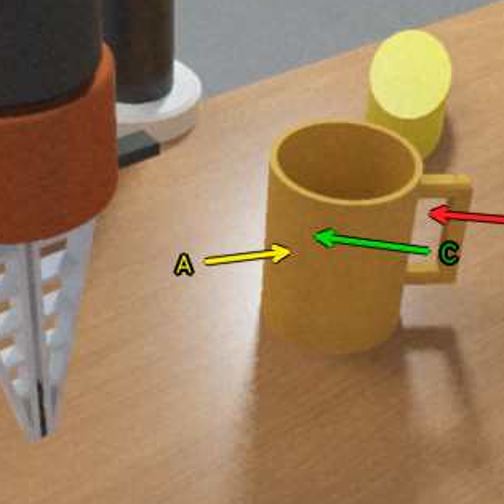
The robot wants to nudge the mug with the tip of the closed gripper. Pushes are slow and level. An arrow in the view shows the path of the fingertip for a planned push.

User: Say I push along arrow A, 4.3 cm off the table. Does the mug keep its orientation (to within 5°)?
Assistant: Yes
